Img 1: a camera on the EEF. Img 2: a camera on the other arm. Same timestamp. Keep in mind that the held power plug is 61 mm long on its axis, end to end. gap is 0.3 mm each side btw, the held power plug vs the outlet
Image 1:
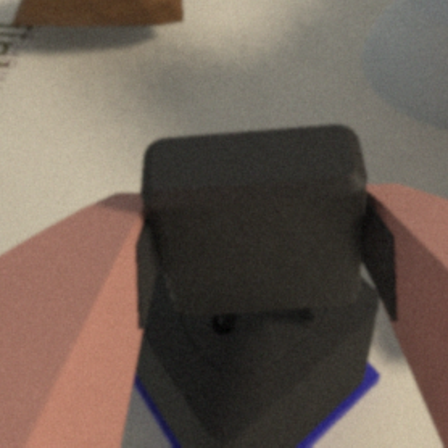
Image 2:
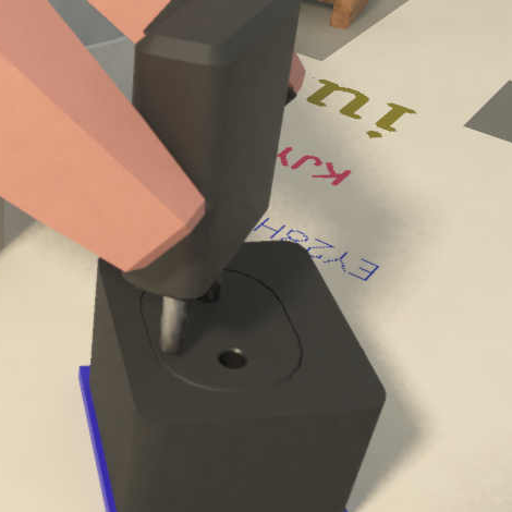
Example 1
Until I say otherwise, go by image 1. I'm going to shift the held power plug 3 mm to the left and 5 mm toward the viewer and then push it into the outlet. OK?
No. That move goes the wrong way. Swing the held power plug's top 4 degrees to the right and 4 degrees away from the viewer, pivoting on its leading end. Roll it 36 degrees anticlockwise, as seen from its top. Move the held power plug 3 mm to the left and 5 mm away from the viewer. Then push it straight in.
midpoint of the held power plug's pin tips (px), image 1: (268, 316)
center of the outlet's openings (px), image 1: (254, 298)
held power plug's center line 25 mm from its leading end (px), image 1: (262, 261)
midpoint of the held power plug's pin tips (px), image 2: (190, 321)
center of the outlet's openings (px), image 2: (219, 324)
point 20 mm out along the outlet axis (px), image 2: (234, 241)
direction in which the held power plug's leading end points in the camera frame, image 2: [-0.01, 0.82, 0.57]
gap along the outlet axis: 1 mm
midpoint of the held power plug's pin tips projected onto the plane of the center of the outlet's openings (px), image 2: (189, 325)
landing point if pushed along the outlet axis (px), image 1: (268, 318)

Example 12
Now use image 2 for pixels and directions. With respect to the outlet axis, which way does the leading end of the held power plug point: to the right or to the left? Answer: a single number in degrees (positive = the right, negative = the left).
2
